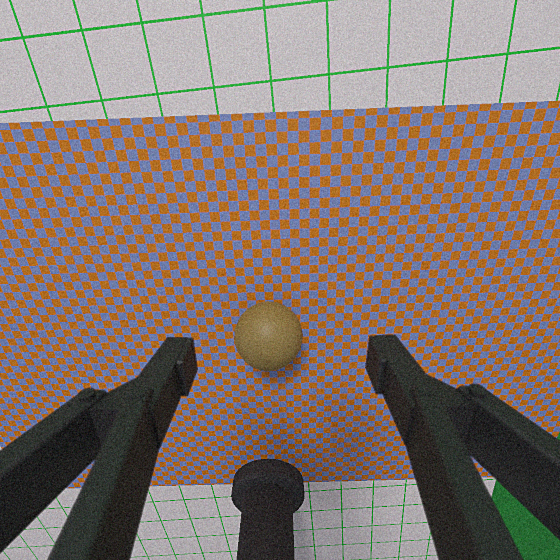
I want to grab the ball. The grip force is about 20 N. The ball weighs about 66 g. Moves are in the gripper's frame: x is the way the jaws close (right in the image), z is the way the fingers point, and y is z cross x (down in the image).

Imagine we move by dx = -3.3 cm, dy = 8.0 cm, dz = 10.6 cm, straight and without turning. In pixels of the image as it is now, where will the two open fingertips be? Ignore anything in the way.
(200, 355) and (283, 354)

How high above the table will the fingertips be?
4.6 cm

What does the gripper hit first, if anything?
The ball
